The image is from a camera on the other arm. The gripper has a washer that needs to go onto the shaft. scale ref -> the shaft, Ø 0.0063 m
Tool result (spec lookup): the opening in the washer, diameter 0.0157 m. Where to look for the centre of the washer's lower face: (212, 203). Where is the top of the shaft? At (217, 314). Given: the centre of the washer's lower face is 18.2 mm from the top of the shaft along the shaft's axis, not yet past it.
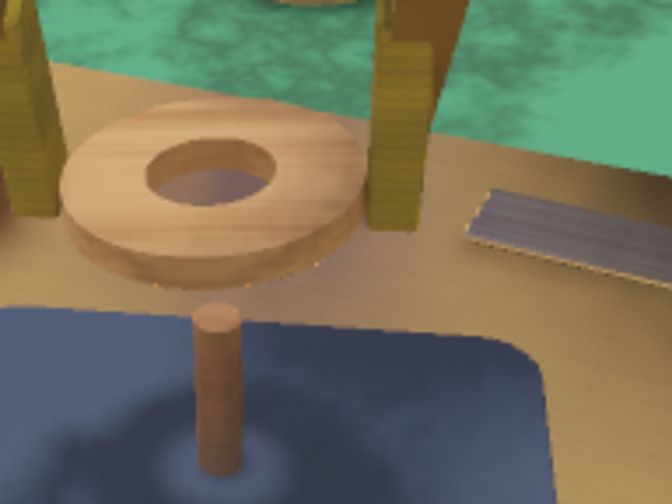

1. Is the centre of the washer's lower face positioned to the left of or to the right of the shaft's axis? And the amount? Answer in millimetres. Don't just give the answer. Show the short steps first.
Bottom at (212, 203), shaft at (217, 314)
Gap along the axis ≈ 18.2 mm
Pushed straight on, it lands at (215, 322)
Its miss has a component of 1.9 px to the left
Scale that way ≈ 7.86 px/mm
Offset = 1.9 / 7.86 = 0.2 mm
Answer: 0.2 mm left
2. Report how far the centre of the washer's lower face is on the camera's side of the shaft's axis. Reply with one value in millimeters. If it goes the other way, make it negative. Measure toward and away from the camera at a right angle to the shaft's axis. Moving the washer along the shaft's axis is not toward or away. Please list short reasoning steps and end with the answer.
Bottom at (212, 203), shaft at (217, 314)
Gap along the axis ≈ 18.2 mm
Pushed straight on, it lands at (215, 322)
Its miss has a component of 7.9 px nearer to the camera
Scale that way ≈ 4.73 px/mm
Offset = 7.9 / 4.73 = 1.7 mm
Answer: 1.7
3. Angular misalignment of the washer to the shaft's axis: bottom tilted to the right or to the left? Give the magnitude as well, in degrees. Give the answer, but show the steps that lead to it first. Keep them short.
Bottom at (212, 203)
10 mm back along its center line: (206, 132)
If it were straight, that would be at (211, 132)
The difference has a component of 4.2 px to the left
At about 8.59 px/mm, that's 4.2 / 8.59 = 0.5 mm
Its back end leans asin(0.5 / 10) = 3° that way, so its bottom points to the right
Answer: 3° right
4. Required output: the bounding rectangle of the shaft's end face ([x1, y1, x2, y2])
[196, 302, 238, 327]
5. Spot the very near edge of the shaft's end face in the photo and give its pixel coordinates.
(217, 327)
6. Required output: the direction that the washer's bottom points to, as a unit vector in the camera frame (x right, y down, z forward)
[0.15, 0.84, 0.52]
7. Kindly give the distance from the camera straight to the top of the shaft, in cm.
18.6 cm
